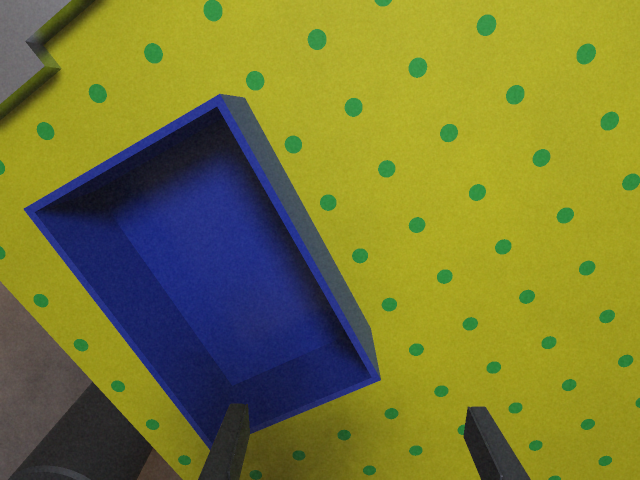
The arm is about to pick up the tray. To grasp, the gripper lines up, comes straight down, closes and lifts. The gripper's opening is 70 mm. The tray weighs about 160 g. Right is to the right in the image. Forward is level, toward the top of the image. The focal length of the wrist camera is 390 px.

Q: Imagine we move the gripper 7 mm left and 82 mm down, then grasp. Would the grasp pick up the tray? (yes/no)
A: no

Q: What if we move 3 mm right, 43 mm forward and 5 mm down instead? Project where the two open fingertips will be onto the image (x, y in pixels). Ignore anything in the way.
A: [252, 291] and [485, 293]

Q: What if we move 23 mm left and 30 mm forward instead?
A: [168, 339] and [399, 341]
